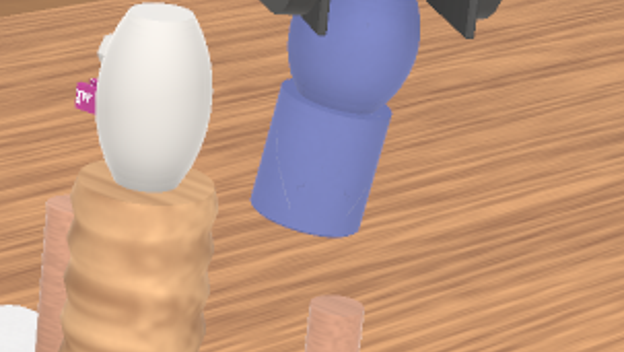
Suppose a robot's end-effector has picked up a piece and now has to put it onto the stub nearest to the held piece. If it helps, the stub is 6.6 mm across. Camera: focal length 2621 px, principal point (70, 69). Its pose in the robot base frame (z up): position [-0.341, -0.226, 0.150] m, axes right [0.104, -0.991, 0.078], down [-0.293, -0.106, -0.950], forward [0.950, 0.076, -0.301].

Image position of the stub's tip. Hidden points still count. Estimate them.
(337, 305)
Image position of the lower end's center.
(304, 215)
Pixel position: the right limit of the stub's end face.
(364, 309)
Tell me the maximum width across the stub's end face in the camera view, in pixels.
55 px
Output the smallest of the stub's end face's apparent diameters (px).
20 px
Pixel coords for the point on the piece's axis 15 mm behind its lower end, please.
(336, 98)
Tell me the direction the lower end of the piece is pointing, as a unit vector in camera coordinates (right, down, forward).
[-0.23, 0.93, 0.28]
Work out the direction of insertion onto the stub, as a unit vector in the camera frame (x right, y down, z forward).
[-0.08, 0.95, 0.30]
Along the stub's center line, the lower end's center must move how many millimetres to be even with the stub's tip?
12.2 mm
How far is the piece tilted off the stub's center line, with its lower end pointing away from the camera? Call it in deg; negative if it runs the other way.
-2
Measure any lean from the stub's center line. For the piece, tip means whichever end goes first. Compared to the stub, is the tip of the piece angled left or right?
Left.
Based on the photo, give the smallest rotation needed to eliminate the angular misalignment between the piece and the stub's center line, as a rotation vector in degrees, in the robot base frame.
[-9, -2, 0]
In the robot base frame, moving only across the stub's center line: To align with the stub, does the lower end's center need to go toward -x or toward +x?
+x
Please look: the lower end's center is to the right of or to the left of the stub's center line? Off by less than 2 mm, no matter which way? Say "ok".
left
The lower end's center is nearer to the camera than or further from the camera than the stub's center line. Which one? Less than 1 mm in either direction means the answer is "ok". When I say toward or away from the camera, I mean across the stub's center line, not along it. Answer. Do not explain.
nearer
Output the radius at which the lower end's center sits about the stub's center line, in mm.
6.0 mm
